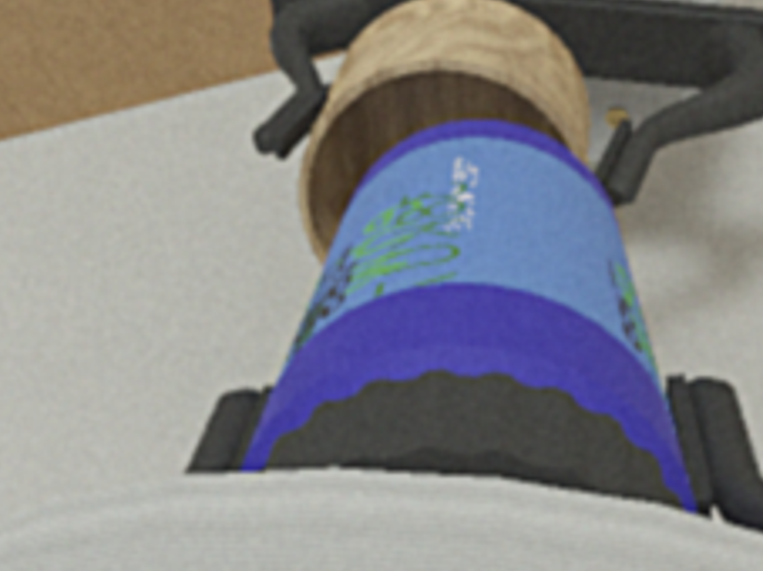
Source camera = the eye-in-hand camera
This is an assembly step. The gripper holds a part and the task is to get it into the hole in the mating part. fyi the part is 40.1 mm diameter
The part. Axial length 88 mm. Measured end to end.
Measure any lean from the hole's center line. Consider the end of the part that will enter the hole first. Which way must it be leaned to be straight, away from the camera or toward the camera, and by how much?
Toward the camera, 4.5°
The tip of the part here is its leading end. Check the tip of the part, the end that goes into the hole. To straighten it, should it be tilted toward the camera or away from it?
Toward the camera
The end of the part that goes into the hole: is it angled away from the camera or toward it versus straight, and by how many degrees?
Away from the camera, 4.5°
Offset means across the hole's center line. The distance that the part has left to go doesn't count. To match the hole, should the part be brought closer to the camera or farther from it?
Closer
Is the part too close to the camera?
No.
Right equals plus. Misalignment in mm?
6.6 mm
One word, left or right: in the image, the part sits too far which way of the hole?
right
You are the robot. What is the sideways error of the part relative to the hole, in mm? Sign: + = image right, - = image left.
+6.6 mm
